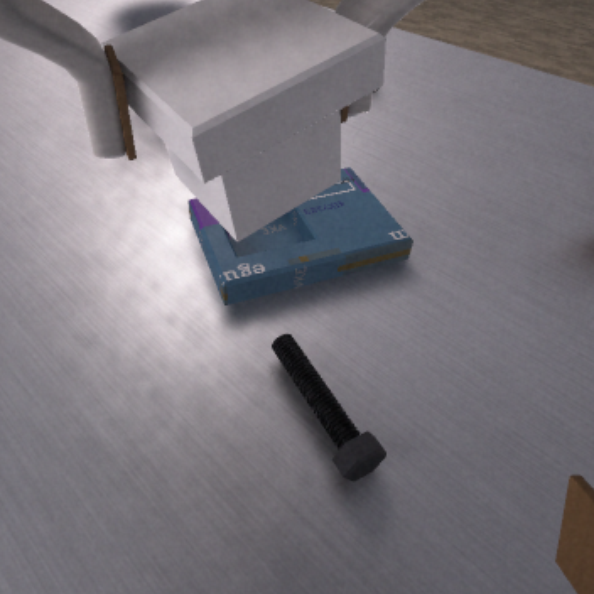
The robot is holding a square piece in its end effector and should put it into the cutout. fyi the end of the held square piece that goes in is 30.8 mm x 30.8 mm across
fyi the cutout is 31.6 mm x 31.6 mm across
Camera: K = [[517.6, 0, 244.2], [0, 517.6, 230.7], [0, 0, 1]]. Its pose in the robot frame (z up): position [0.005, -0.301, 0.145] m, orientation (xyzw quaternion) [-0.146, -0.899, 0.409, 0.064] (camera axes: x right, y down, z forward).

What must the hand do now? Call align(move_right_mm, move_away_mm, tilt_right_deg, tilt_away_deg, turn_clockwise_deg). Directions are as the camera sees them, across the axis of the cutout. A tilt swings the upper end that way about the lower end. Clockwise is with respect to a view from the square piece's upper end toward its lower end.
align(2.7, 49.8, 8, 7, 15)

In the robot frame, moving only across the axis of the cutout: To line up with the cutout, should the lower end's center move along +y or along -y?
-y

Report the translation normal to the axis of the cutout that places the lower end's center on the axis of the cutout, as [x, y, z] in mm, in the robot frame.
[-19.8, -45.8, 0.0]

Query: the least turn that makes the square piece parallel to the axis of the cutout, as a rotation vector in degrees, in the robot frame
[4, -10, 0]

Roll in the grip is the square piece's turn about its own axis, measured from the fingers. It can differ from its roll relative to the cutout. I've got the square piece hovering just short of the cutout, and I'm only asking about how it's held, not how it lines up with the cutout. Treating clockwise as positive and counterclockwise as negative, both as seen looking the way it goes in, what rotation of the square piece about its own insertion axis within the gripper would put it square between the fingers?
15°

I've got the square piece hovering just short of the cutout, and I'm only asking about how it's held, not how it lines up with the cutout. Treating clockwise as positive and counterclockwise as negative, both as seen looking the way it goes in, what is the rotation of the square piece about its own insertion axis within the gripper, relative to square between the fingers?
-15°

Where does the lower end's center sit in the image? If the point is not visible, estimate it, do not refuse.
(255, 180)

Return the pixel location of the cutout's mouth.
(263, 220)

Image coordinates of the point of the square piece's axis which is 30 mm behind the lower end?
(237, 77)

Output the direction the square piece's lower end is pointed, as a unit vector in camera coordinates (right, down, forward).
[0.15, 0.66, 0.74]

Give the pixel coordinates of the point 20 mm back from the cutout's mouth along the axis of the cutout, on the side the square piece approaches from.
(264, 180)

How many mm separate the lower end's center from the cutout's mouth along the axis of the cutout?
55 mm

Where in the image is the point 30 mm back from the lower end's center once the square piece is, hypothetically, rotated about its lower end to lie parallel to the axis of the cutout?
(256, 68)

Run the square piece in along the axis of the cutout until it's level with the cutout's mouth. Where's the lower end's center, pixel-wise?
(253, 318)

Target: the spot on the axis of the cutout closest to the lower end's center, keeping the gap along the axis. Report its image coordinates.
(266, 92)
